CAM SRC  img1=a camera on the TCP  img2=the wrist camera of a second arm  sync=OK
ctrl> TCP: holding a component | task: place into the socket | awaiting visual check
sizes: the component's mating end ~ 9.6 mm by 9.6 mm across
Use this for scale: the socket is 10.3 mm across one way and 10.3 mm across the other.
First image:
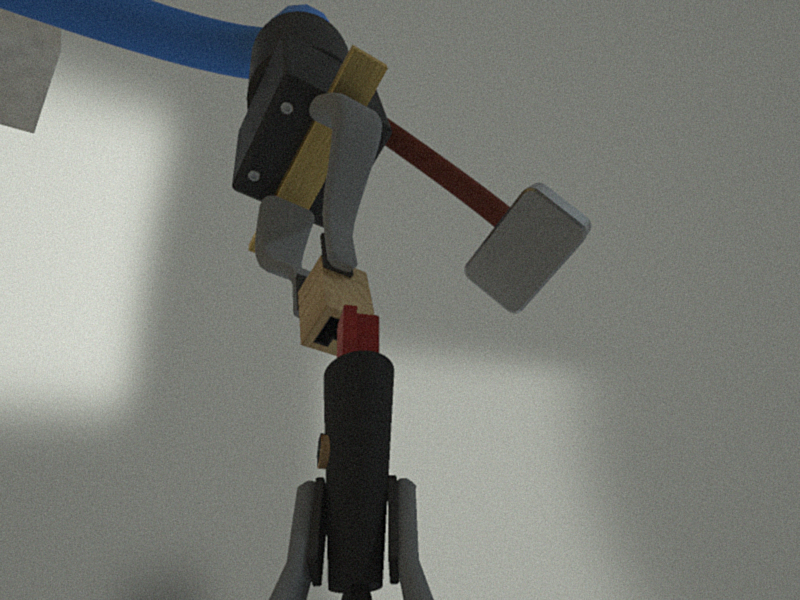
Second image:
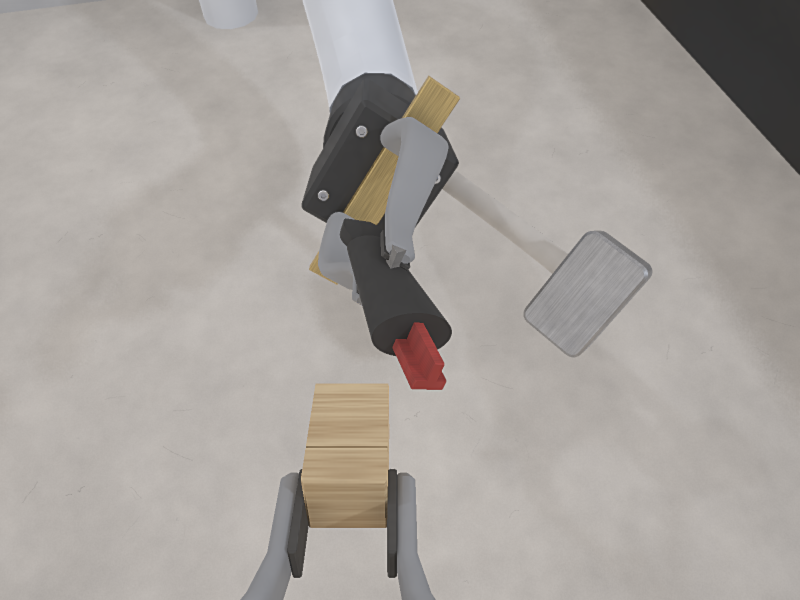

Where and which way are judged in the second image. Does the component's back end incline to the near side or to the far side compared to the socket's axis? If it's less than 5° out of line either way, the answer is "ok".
ok

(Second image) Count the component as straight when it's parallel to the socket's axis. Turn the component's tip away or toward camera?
toward

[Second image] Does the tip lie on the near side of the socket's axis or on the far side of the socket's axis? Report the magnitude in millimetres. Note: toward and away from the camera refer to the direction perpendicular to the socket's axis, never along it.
far side, 5.9 mm

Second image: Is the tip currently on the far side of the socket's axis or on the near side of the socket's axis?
far side

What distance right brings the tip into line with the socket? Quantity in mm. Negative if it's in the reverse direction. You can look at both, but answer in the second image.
-20.0

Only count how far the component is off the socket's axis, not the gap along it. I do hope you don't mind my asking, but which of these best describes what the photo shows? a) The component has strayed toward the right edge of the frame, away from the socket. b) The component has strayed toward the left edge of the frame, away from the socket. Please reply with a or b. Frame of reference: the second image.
a

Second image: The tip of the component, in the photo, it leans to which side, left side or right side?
right

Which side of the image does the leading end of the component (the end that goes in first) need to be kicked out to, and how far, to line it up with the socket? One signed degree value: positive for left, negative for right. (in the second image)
18°

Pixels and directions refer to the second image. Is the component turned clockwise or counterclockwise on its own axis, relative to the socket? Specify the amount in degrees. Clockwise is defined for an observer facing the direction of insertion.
counterclockwise, 20°

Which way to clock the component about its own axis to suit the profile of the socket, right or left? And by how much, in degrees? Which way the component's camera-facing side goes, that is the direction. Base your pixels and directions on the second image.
left, 20°
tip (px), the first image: (359, 316)
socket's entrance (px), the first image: (338, 335)
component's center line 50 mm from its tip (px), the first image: (356, 519)
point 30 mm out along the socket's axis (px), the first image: (348, 413)
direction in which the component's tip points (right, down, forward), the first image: [-0.02, -0.83, 0.55]
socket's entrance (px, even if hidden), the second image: (353, 407)
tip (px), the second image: (433, 377)
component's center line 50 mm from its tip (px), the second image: (379, 269)
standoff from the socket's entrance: 15.8 mm
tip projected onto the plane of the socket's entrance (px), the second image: (437, 423)
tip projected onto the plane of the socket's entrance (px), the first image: (353, 279)

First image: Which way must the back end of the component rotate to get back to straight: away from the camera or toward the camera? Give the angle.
Toward the camera, 16°
